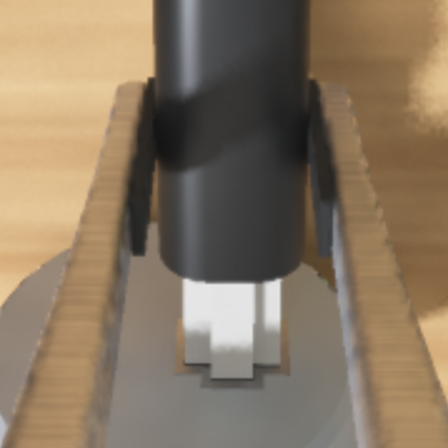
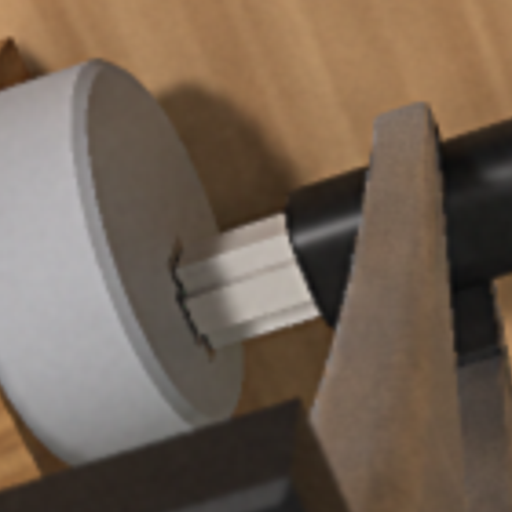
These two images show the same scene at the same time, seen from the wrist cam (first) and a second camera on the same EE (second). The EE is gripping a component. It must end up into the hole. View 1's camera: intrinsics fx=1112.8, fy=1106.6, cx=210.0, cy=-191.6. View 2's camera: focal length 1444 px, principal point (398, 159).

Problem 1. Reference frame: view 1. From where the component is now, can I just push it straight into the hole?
Yes. It's lined up and straight, so push it straight in.
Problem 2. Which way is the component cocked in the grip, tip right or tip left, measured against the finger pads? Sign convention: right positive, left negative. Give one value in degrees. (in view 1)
0
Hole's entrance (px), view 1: (232, 346)
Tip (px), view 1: (232, 344)
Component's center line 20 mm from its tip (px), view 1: (232, 210)
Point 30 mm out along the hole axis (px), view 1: (232, 140)
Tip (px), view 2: (195, 298)
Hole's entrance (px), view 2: (194, 298)
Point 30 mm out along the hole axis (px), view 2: (424, 224)
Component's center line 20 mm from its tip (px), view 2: (347, 249)
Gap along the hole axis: 0.2 mm
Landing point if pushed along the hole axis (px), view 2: (194, 298)
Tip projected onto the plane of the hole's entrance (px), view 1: (232, 346)
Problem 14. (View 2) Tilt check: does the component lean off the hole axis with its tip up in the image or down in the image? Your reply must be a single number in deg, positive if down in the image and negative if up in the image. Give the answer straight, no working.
0
